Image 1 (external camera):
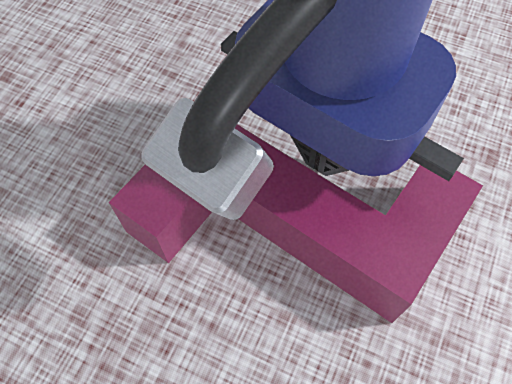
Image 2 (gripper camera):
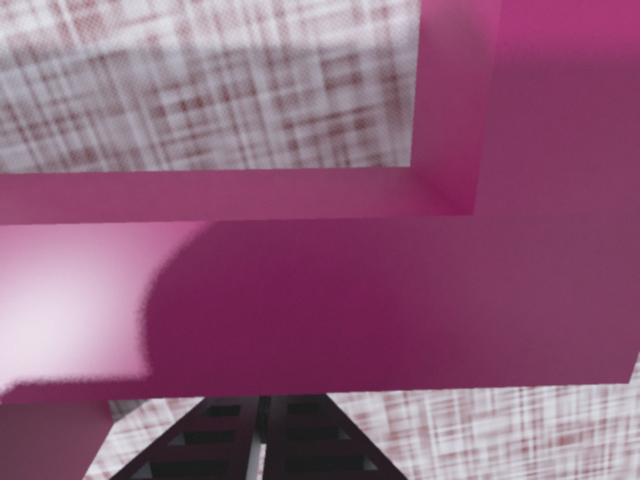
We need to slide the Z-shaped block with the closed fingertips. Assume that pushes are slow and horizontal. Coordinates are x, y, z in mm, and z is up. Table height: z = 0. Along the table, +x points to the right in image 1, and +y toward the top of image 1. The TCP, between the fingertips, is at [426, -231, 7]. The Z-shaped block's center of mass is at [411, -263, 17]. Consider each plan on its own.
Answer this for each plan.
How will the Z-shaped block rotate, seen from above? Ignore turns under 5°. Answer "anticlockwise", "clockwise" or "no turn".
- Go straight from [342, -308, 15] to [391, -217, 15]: clockwise
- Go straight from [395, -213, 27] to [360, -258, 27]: anticlockwise
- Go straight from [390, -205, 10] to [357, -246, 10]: anticlockwise
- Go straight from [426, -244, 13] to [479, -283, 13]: clockwise
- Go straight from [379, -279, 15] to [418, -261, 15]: no turn
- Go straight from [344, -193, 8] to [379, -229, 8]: no turn
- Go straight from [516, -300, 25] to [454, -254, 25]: anticlockwise
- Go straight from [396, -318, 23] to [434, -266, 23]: anticlockwise
